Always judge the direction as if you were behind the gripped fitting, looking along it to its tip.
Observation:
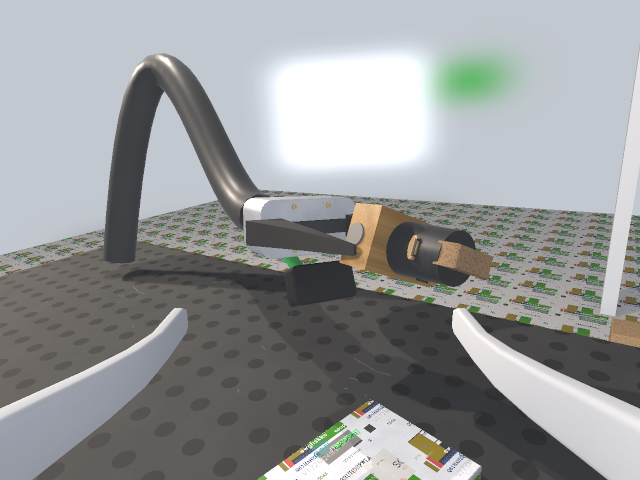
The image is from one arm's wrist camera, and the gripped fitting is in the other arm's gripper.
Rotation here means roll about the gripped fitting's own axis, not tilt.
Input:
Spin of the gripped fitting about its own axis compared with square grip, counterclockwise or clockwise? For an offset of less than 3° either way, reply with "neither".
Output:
counterclockwise
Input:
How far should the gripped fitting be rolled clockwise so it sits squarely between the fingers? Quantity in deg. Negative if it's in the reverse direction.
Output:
19
